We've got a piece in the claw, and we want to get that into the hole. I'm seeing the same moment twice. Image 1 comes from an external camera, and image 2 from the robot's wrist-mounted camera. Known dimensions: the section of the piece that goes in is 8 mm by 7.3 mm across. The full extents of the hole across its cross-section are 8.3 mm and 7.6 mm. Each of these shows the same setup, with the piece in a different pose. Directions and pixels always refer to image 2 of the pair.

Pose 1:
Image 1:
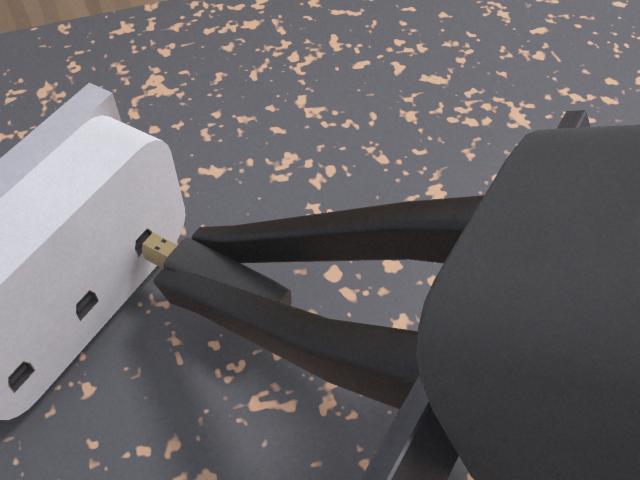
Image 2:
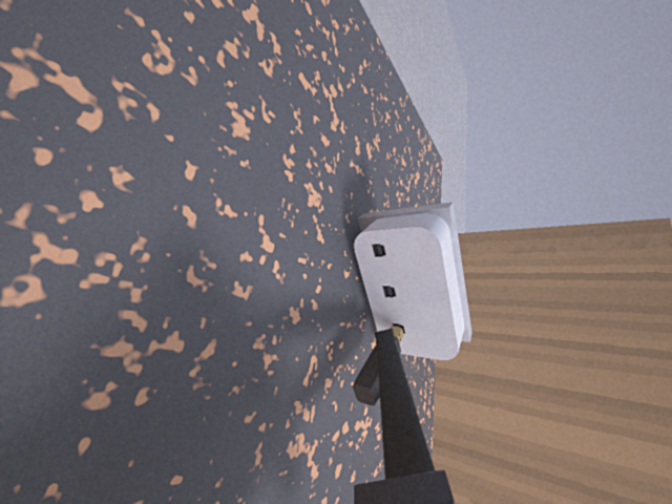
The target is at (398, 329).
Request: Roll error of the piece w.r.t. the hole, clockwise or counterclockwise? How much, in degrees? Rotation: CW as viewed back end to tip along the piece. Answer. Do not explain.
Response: 0°
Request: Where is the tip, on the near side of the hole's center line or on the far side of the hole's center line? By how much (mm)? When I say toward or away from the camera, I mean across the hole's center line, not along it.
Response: 0.0 mm
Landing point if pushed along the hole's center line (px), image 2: (398, 329)

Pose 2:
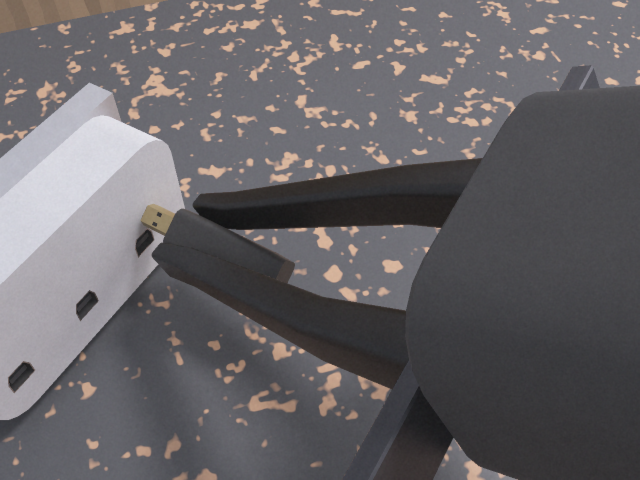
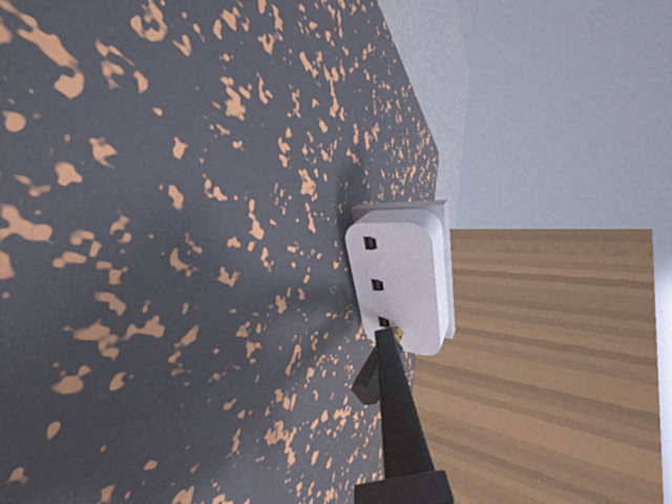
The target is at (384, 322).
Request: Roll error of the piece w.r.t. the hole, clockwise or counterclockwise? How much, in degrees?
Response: Counterclockwise, 33°
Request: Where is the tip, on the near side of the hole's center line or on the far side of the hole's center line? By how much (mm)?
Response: Far side, 0.2 mm
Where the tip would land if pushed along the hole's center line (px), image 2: (397, 331)

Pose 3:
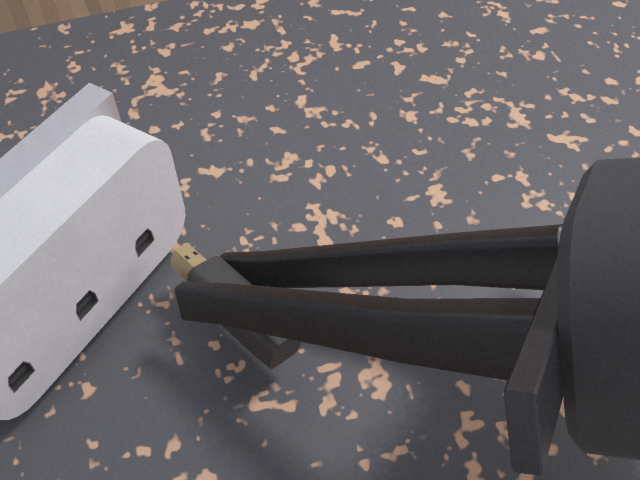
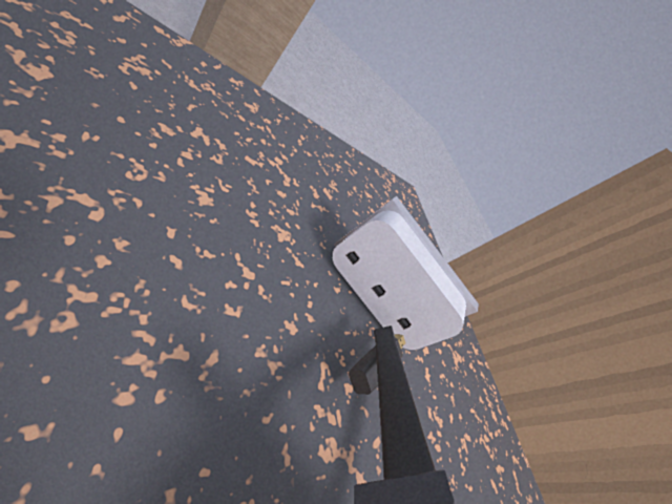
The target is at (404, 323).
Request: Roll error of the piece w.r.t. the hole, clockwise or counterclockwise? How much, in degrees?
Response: Clockwise, 15°
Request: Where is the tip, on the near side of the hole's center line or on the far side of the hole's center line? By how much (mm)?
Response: Far side, 4.4 mm
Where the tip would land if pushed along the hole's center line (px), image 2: (404, 328)
